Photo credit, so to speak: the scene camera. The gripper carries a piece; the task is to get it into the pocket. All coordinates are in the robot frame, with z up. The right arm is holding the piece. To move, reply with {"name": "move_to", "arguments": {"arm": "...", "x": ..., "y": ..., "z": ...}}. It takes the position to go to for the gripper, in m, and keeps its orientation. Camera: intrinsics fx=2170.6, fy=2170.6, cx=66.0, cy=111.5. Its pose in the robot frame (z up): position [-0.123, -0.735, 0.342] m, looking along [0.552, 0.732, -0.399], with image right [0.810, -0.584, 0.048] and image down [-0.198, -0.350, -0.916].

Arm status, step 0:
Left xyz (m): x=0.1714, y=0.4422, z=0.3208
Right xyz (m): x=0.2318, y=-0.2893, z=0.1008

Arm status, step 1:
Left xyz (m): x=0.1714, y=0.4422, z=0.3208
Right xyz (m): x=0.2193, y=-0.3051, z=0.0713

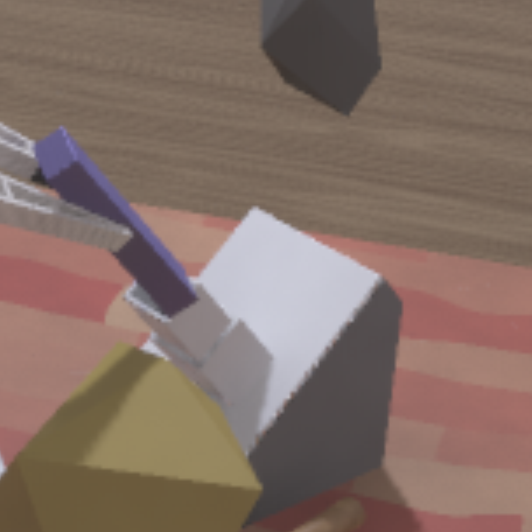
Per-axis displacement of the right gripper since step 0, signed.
x=-0.0125, y=-0.0158, z=-0.0295
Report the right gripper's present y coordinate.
-0.3051
